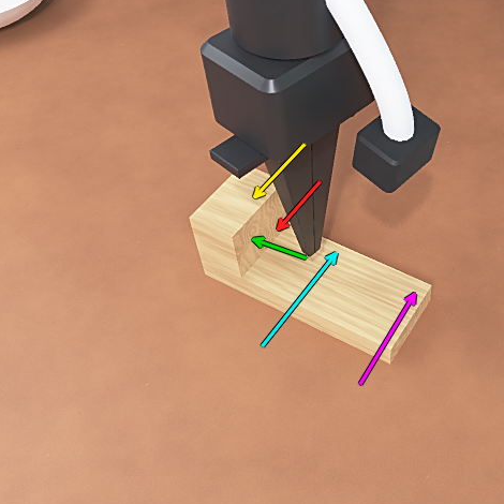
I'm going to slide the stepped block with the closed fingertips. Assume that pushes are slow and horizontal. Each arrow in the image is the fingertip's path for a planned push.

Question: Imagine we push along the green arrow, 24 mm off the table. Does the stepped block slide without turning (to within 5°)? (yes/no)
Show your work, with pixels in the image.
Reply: The push goes from (305, 257) to (253, 239).
In the image, it goes mostly left.
The center of mass is at (289, 258). Projected to the push's height, it's at (289, 252).
The push's line passes through the center of mass.
Pushing left, through the center of mass, slides it with almost no turn.
Answer: yes
